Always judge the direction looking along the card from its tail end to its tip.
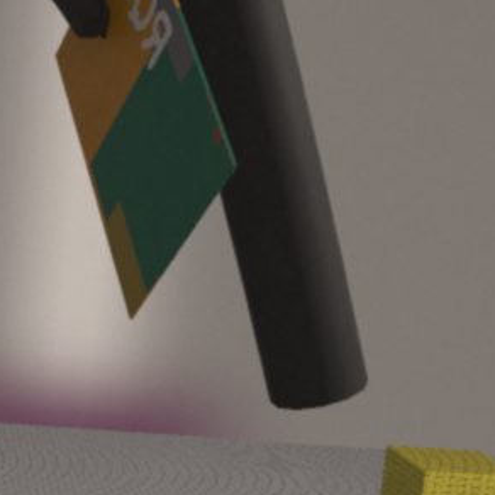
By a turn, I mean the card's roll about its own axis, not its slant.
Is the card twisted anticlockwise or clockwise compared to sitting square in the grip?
Anticlockwise
